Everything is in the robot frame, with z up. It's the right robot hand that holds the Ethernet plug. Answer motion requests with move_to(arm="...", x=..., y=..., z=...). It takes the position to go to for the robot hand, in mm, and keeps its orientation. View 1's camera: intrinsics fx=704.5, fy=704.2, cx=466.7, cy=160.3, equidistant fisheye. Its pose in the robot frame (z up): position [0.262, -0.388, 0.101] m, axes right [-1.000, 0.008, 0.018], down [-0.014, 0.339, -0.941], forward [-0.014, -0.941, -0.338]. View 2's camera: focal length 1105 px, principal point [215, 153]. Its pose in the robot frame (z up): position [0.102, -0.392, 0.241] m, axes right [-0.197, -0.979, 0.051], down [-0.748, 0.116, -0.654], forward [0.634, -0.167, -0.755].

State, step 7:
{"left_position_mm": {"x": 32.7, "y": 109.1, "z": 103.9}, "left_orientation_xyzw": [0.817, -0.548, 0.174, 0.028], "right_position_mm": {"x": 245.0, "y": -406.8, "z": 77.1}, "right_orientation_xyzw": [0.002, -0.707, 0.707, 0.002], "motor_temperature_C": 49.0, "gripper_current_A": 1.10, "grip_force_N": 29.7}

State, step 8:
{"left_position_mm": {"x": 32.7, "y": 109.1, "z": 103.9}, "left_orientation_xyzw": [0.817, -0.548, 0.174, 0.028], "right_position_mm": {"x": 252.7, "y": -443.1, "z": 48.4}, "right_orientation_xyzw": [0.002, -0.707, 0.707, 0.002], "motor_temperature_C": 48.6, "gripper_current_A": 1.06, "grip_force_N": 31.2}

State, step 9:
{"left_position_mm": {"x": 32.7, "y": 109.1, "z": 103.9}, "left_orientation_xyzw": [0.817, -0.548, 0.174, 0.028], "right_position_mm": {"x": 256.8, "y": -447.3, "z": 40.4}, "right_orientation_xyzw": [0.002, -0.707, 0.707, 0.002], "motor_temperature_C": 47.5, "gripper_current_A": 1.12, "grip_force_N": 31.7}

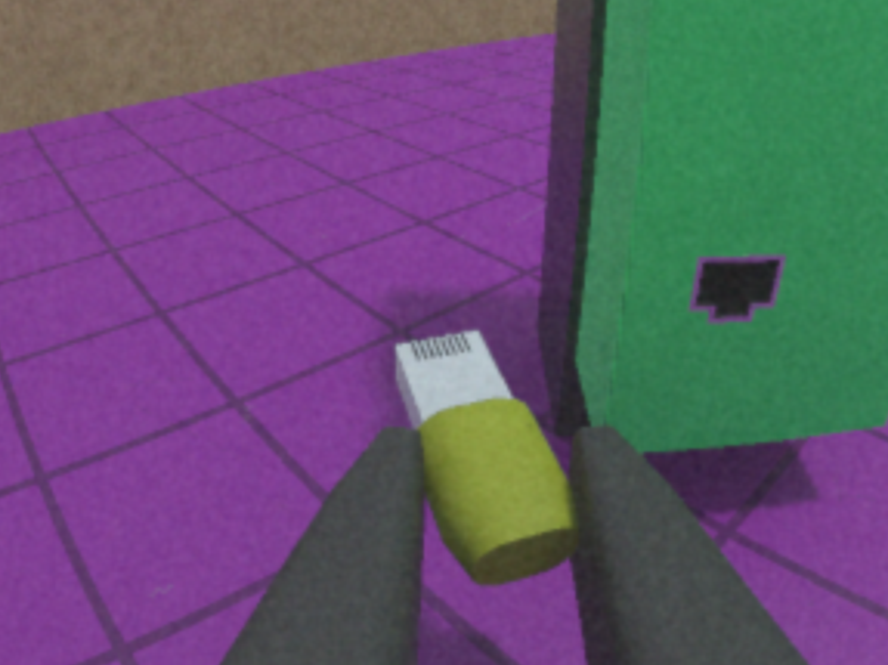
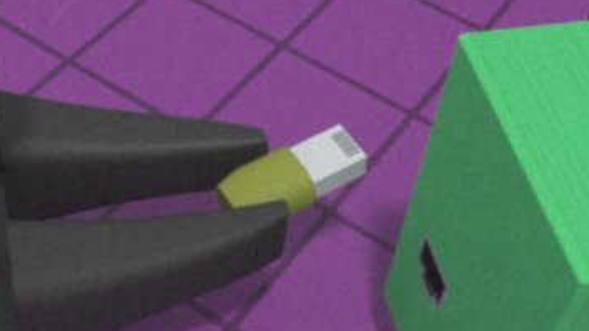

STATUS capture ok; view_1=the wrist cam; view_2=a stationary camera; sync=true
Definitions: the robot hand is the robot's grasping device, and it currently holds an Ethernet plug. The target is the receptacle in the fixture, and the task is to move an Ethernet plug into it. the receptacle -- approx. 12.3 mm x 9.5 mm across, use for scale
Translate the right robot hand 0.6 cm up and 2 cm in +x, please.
move_to(arm="right", x=276.8, y=-447.3, z=46.4)

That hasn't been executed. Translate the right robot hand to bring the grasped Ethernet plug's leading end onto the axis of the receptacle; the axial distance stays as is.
move_to(arm="right", x=213.6, y=-447.3, z=49.5)
